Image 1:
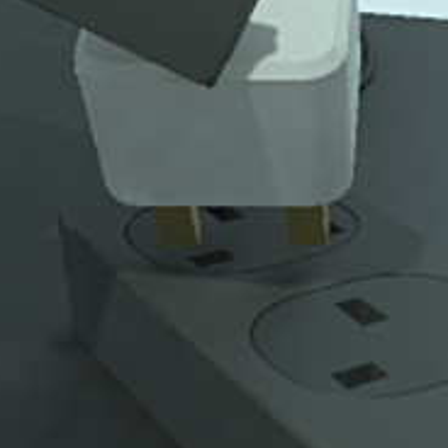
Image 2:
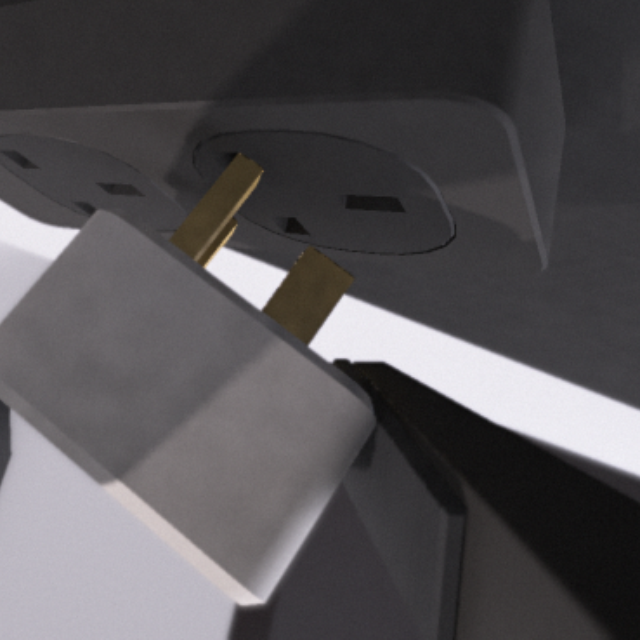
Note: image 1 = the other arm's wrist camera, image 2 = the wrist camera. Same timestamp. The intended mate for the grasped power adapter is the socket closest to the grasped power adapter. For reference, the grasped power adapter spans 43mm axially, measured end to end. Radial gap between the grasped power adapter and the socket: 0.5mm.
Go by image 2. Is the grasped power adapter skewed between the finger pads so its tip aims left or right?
right
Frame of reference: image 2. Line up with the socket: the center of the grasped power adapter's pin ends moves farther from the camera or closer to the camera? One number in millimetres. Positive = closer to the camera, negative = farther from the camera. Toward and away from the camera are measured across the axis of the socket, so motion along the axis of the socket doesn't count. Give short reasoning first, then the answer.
Image 2: tip at (288, 233), socket at (320, 200)
Image 1: tip at (250, 202), socket at (242, 225)
Let g be the gap along the axis, d the offset away from image 2's camera, and s the offset to the right in image 2
s ≈ -3.4 mm
In image 2 it looks 5.9 mm out along the axis: 0.92 g + 0.38 d + 0.01 s = 5.9
In image 1 it looks 1.6 mm across the axis (right is positive): 1.0 d - 0.01 s = 1.6
Solving: g = 5.8 mm, d = 1.6 mm
=> 1.6
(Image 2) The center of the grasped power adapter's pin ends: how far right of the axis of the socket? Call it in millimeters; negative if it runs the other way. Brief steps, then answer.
Tip at (288, 233), socket at (320, 200)
Gap along the axis ≈ 5.8 mm
Pushed straight in, it lands at (297, 198)
Its miss has a component of 23.0 px left
Scale that way ≈ 6.74 px/mm
Offset = 23.0 / 6.74 = 3.4 mm
=> -3.4
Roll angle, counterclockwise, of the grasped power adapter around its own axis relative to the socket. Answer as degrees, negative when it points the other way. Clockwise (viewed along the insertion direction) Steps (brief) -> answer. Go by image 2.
Across its tip, its midline runs from (226, 188) to (352, 279)
Matched to the socket, that would run from (231, 210) to (354, 259)
So it's rolled about 35° clockwise
=> -35
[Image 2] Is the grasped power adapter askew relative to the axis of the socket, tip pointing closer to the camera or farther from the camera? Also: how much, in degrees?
5° farther
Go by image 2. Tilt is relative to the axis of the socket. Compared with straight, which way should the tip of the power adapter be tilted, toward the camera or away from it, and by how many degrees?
Toward the camera, 5°
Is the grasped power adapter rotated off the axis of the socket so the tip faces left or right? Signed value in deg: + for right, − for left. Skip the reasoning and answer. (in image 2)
20
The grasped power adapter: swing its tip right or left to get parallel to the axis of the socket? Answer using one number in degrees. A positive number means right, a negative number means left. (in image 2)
-20
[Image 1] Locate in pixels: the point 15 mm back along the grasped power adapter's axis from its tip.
(240, 134)
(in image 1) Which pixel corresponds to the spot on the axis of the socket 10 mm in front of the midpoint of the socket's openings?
(239, 172)
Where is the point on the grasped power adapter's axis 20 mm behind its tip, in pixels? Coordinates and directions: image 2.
(210, 338)
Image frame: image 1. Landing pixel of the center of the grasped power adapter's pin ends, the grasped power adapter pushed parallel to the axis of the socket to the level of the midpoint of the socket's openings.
(251, 233)
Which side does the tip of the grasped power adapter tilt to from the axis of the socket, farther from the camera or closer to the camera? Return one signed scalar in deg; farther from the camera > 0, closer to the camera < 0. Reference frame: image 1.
20
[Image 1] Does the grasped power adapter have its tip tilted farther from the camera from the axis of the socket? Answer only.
yes
